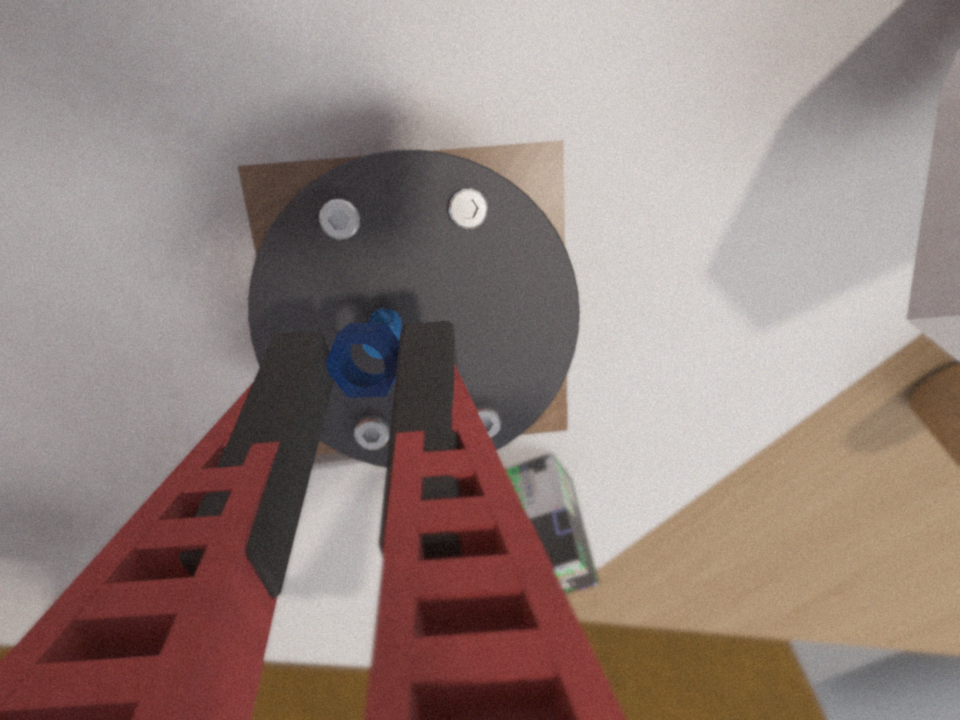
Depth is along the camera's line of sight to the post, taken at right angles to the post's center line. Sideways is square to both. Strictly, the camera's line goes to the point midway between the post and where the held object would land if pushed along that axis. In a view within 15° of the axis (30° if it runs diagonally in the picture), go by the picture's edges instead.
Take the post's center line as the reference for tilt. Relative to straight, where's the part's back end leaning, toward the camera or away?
It's leaning away from the camera.
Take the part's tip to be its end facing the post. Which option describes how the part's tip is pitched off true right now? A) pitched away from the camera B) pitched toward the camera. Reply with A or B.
B
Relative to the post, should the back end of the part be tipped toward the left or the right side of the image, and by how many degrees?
Toward the right side, 8 degrees
